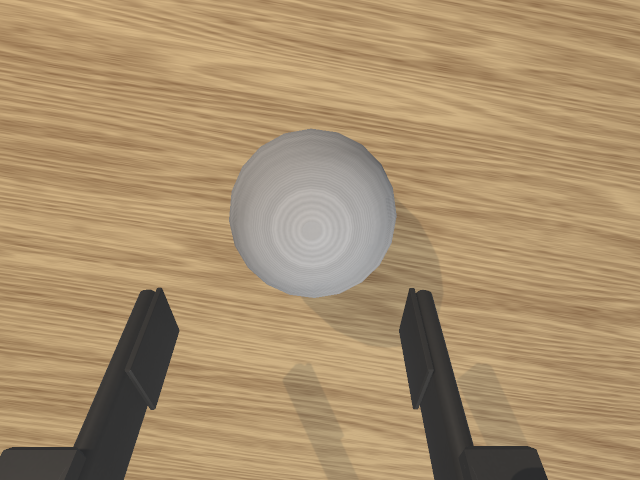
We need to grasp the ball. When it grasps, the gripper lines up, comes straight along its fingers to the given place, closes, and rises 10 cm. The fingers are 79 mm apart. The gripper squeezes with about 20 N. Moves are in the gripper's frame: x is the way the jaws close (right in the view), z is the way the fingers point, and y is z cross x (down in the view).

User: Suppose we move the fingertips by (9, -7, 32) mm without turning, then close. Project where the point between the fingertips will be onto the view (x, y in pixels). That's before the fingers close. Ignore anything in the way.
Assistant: (315, 232)

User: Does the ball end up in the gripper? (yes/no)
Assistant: yes
